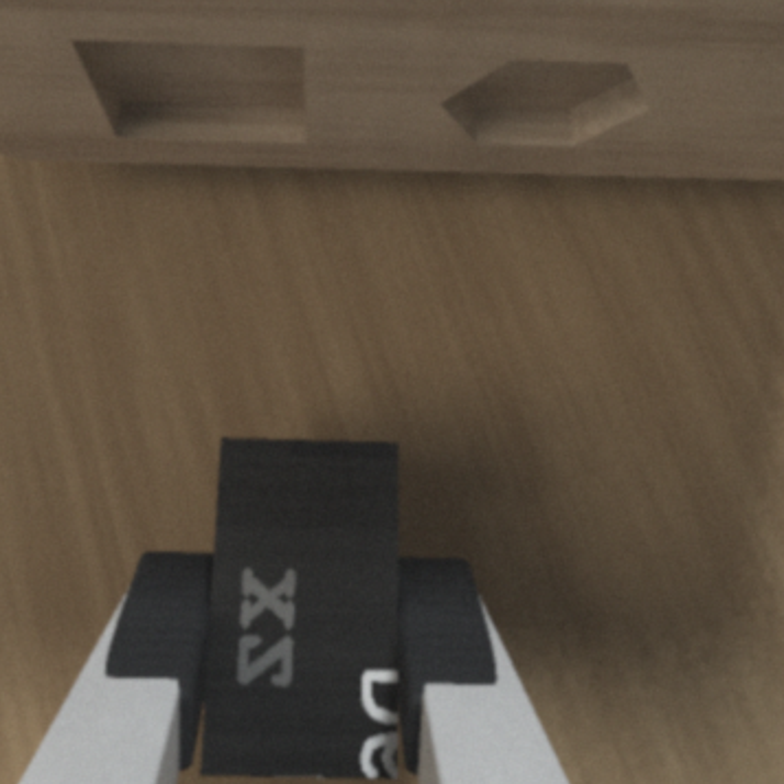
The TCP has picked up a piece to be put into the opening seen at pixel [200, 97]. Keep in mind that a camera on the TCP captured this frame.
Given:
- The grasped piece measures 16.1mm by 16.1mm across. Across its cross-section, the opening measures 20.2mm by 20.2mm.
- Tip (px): (309, 447)
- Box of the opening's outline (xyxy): [70, 40, 304, 142]
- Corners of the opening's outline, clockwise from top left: (70, 40), (304, 47), (304, 142), (116, 137)
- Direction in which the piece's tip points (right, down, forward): [0.02, -0.96, 0.29]
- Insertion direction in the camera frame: [0.01, -0.95, 0.31]
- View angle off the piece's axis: 85°
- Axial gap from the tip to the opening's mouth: 32.1 mm
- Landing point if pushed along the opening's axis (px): (316, 147)

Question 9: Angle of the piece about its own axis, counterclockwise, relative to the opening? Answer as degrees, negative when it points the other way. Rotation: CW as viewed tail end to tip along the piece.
0

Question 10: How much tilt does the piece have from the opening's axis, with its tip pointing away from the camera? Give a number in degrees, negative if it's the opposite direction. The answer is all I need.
-1

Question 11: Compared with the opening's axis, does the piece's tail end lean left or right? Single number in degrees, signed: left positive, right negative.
1

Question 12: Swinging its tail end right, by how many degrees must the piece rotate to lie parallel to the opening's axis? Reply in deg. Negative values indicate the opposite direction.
1

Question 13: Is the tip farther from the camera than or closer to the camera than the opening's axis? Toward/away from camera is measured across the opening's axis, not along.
Farther

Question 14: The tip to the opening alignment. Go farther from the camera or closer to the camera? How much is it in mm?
10.6 mm closer
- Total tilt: 1°
